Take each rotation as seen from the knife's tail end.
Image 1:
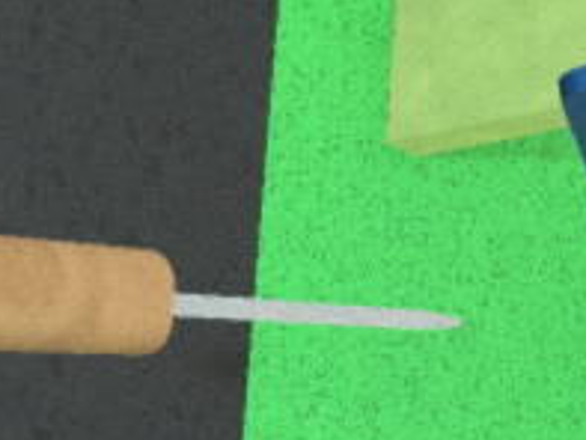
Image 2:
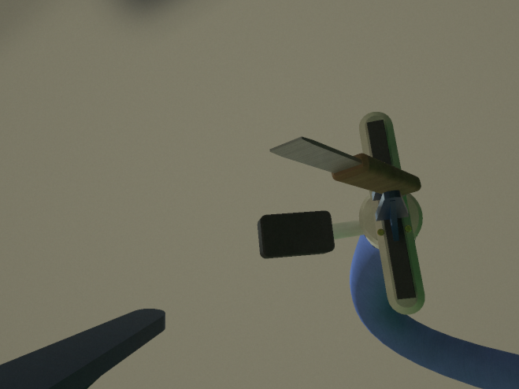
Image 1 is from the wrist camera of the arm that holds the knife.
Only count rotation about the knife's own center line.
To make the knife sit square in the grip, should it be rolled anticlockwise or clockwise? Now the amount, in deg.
anticlockwise, 4 degrees
